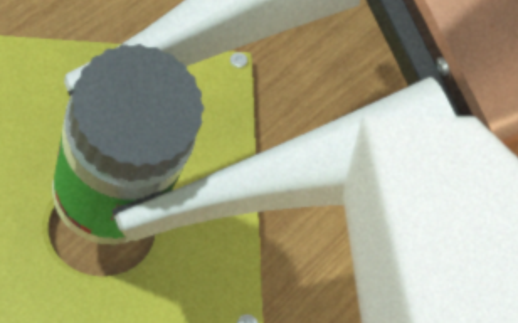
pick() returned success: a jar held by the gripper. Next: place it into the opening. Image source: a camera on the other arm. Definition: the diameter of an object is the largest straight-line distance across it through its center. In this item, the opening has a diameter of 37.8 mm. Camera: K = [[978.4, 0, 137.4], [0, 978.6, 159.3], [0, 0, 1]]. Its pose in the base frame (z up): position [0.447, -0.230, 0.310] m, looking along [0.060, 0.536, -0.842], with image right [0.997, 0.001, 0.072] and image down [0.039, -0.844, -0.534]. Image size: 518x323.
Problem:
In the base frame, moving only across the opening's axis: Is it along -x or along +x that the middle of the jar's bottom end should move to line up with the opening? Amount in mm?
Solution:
-x, 0.8 mm

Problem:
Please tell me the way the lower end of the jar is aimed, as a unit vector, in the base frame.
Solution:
[-0.07, 0.19, -0.98]

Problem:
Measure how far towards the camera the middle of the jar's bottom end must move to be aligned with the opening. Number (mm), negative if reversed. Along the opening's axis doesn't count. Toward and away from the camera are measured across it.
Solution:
-3.1

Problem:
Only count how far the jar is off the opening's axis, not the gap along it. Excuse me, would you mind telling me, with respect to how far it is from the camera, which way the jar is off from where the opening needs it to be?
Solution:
Too near the camera

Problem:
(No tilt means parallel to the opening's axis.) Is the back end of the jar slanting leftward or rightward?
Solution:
It slants rightward.

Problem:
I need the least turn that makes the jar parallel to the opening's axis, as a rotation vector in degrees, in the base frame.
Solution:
[-11, -4, 0]

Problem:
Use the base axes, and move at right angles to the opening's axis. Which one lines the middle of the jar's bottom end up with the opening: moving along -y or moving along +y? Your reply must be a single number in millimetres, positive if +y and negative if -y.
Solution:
3.1

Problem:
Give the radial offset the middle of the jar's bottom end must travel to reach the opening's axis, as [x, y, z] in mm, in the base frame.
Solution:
[-0.8, 3.1, 0.0]

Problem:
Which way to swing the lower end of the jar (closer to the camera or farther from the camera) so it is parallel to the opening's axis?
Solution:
closer

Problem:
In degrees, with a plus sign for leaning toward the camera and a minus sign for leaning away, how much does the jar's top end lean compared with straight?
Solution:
+10.7°

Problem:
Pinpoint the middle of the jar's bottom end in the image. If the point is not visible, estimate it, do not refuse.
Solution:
(107, 192)

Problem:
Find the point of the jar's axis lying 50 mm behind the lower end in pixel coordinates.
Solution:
(128, 132)

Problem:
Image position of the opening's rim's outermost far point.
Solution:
(106, 180)

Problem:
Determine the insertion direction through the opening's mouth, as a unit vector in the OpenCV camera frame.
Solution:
[-0.07, 0.53, 0.84]

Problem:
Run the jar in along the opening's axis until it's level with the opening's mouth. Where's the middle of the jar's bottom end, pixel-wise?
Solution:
(104, 234)

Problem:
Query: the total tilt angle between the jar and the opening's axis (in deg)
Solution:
11.7 deg
